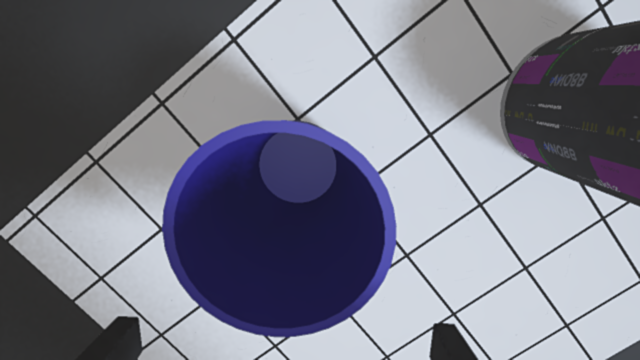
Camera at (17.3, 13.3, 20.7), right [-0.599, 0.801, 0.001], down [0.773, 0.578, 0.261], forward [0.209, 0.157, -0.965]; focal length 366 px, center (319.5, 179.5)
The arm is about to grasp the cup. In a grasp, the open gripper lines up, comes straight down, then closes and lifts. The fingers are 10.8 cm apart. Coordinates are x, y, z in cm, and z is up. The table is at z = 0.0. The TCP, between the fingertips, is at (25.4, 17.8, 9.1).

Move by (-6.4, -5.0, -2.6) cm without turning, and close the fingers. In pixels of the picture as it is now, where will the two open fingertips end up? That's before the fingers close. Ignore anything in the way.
(141, 107) and (424, 115)

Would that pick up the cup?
No.
